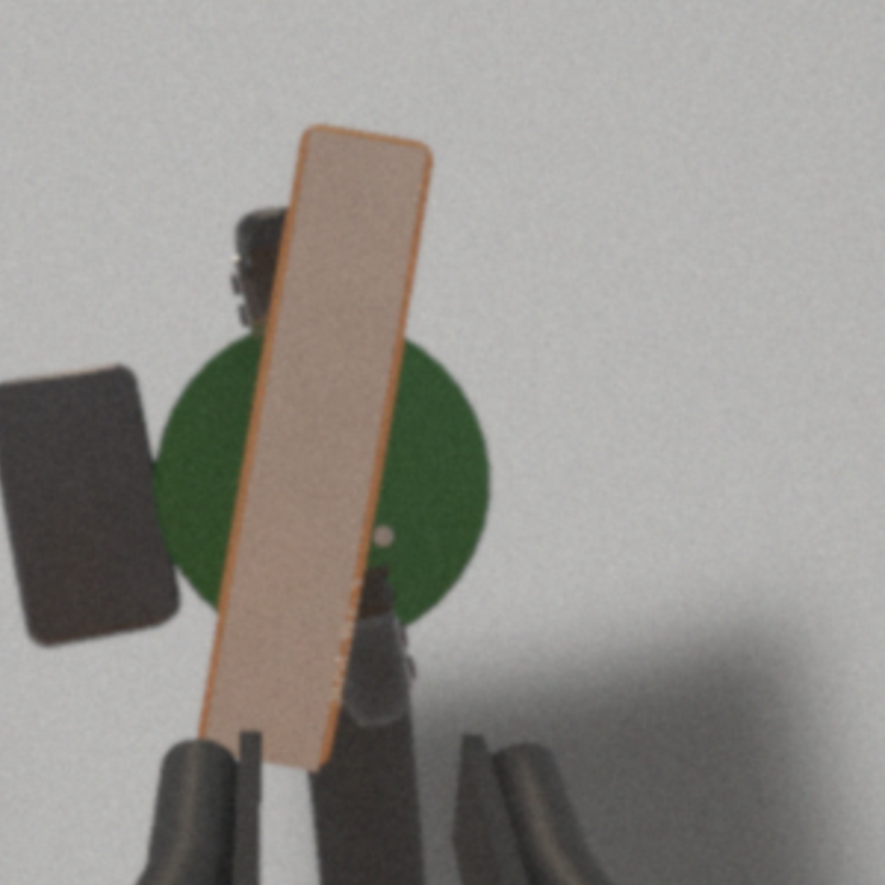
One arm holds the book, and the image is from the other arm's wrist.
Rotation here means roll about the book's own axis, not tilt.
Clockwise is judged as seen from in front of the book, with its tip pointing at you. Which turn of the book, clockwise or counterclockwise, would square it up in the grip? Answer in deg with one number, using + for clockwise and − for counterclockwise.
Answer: -24
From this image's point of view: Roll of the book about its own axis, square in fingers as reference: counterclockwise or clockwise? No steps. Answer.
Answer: Clockwise
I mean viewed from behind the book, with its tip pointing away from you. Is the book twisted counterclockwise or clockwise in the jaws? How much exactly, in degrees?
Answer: 24 degrees counterclockwise
